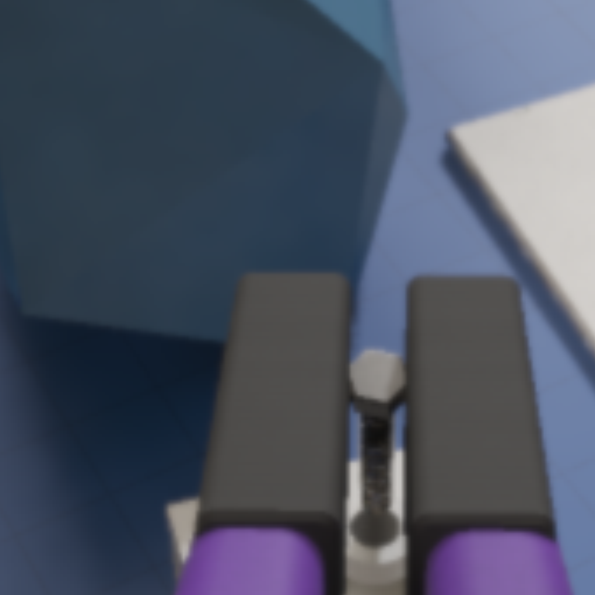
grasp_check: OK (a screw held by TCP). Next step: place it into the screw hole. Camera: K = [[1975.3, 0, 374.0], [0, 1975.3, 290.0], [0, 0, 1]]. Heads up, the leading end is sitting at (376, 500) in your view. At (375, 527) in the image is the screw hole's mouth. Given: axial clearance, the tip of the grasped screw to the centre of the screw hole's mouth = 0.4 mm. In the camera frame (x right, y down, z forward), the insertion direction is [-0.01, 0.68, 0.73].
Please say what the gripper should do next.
Swing the screw's tail end 10° farther from the camera, pivoting on its leading end. Shift the screw 2.5 mm closer to the camera. Then guide it straight in.
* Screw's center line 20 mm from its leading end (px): (377, 386)
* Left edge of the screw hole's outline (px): (349, 526)
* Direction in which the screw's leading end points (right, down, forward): [0.00, 0.54, 0.84]
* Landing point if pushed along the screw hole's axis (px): (376, 503)
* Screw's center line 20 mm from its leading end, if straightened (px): (378, 349)
